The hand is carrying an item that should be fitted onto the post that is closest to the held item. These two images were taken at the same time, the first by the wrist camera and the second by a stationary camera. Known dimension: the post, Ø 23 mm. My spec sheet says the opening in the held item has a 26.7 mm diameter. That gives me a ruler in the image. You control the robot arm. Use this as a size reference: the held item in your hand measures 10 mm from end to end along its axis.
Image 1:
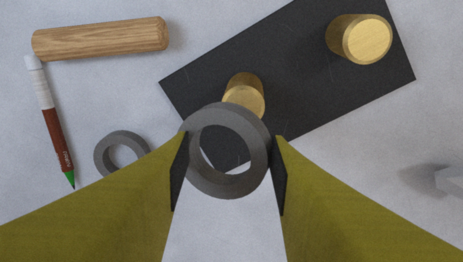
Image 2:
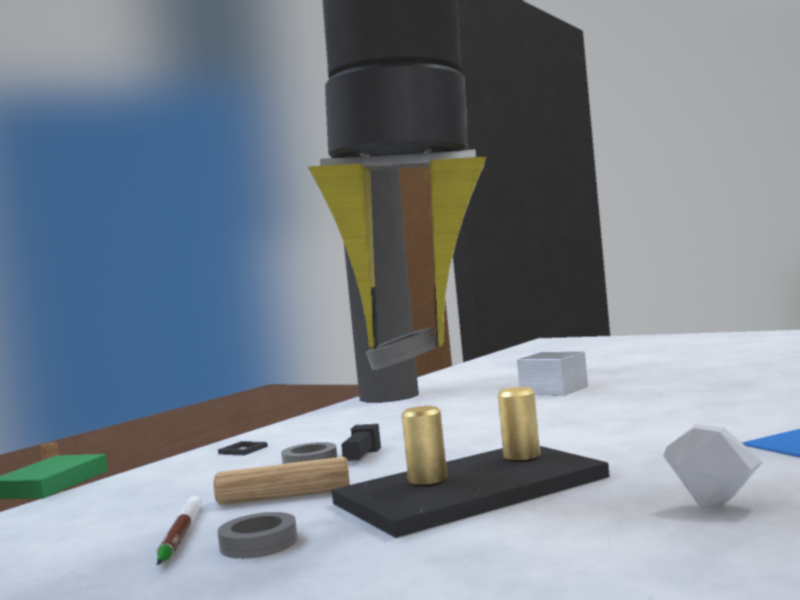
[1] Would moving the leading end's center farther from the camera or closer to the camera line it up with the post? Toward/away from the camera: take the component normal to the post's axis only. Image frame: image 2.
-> Farther

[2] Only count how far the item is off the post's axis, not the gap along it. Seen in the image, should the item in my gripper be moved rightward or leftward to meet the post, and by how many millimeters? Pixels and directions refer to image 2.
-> Rightward, 5.7 mm

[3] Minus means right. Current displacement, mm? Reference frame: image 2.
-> 5.7 mm

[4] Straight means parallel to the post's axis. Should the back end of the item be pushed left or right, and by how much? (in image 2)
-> Right, 15°

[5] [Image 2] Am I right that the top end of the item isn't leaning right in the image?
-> Yes
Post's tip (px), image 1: (242, 107)
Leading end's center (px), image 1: (227, 146)
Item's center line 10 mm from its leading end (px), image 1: (219, 155)
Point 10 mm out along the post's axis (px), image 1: (242, 113)
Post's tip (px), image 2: (420, 408)
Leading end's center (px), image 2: (405, 357)
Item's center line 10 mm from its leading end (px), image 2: (399, 340)
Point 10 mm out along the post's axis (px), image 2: (418, 391)
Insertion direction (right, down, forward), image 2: [0.10, 0.99, 0.04]
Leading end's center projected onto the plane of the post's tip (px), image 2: (411, 412)
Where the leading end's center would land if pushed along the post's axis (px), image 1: (232, 122)
